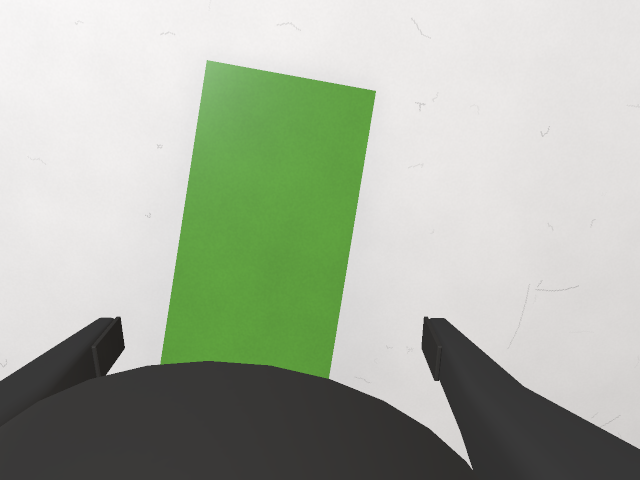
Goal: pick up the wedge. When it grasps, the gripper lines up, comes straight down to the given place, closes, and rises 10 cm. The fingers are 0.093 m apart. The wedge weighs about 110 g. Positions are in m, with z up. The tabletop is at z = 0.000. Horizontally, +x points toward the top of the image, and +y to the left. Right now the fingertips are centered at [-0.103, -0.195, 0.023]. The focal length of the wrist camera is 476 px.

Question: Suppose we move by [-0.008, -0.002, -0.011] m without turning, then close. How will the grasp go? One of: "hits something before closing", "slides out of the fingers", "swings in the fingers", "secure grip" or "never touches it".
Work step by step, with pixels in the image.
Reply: Open fingertips: [145, 336] and [420, 336]
Their height above the table: 0.012 m
Way in: clear.
The fingers overlap it by 0.019 m from their tips.
Width at the pads: 0.052 m
Once gripped, the pads press on it about 5° from head-on.
Weight: about 110 g
Center of mass: [256, 315], 0.009 m horizontally from the middle of where it's gripped
The pads can hold that.
Answer: secure grip

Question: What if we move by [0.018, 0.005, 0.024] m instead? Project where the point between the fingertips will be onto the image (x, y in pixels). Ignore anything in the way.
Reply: [243, 318]
